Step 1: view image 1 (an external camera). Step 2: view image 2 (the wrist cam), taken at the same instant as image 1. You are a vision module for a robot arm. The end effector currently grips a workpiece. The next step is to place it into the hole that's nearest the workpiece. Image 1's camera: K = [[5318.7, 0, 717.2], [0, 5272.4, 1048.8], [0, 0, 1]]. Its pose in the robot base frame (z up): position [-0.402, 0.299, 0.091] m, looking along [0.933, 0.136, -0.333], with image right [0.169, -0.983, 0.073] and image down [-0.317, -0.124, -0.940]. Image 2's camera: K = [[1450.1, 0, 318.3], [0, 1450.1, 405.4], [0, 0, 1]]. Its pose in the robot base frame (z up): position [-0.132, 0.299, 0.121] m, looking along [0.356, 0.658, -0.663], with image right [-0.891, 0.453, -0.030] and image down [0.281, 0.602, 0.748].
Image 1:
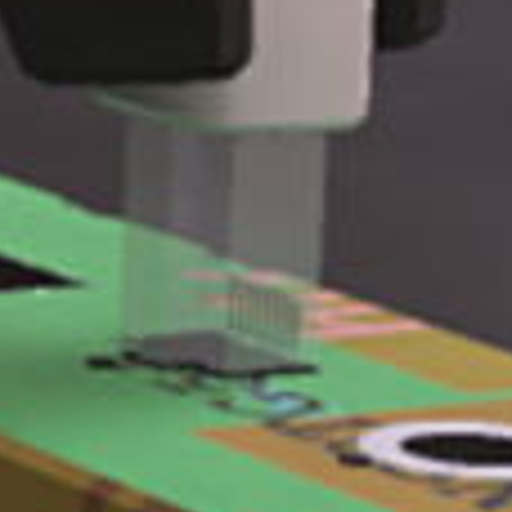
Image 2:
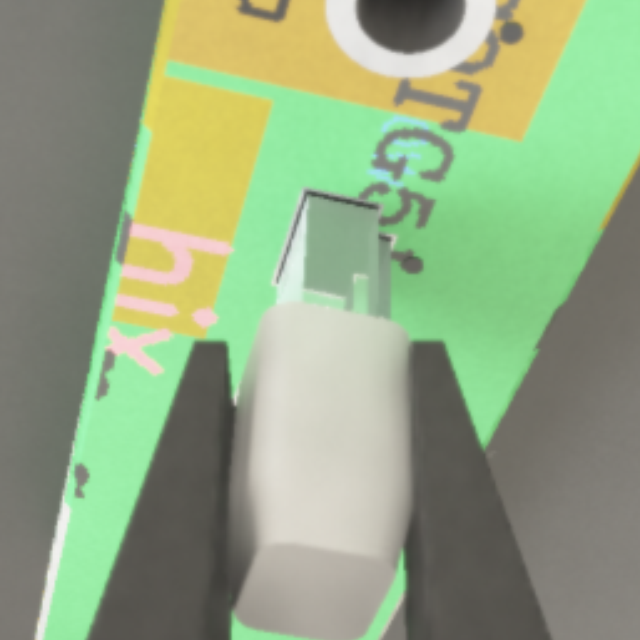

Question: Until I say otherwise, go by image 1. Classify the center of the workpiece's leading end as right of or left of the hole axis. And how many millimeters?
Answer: left, 0.1 mm
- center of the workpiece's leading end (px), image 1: [216, 353]
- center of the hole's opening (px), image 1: [218, 355]
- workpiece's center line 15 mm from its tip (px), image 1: [227, 111]
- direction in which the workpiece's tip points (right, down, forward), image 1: [-0.07, 0.94, 0.33]
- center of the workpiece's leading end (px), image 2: [326, 247]
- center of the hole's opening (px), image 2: [326, 245]
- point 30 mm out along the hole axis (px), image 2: [316, 499]
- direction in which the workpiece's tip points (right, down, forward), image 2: [0.03, -0.75, 0.66]
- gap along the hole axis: 0.2 mm
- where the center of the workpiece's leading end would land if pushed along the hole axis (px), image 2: [326, 246]
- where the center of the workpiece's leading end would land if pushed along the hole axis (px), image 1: [216, 355]
